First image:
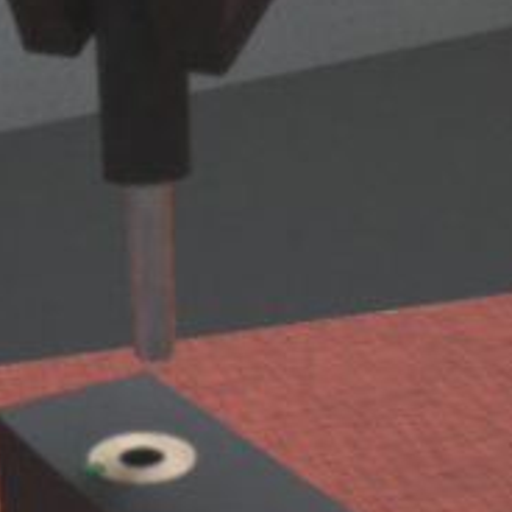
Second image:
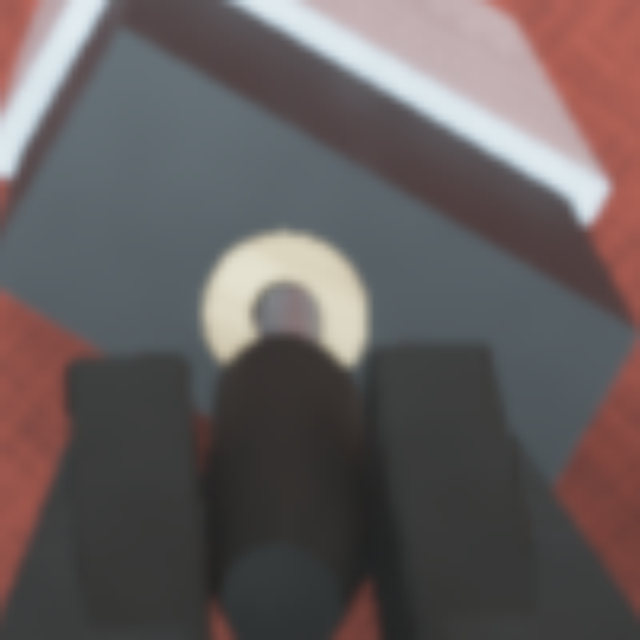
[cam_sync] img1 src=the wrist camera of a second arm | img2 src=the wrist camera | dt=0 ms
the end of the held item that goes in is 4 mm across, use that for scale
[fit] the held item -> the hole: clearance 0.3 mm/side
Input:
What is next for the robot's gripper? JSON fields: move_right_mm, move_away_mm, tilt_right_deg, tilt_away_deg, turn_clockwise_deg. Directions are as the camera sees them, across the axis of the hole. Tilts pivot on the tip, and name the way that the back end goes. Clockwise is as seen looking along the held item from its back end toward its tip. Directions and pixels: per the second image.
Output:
{"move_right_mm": -0.2, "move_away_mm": 2.9, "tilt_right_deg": 2, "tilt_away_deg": 2, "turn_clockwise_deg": 0}
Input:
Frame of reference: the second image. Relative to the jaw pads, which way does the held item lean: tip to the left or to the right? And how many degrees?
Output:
6 degrees right
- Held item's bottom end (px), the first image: [155, 358]
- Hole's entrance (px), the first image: [141, 457]
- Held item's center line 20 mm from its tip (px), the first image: [146, 153]
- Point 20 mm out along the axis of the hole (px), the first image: [135, 263]
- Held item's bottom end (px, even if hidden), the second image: [289, 314]
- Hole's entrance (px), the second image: [285, 315]
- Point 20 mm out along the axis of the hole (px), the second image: [294, 425]
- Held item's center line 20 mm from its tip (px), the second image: [286, 420]
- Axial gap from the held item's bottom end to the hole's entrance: 9.3 mm
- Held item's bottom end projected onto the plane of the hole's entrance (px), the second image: [285, 269]
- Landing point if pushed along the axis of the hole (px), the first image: [157, 445]
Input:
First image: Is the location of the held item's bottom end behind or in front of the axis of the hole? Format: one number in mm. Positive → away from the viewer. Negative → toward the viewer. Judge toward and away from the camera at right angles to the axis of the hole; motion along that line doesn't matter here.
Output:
+2.5
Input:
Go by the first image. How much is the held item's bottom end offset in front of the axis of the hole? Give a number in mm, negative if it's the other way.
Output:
-2.5
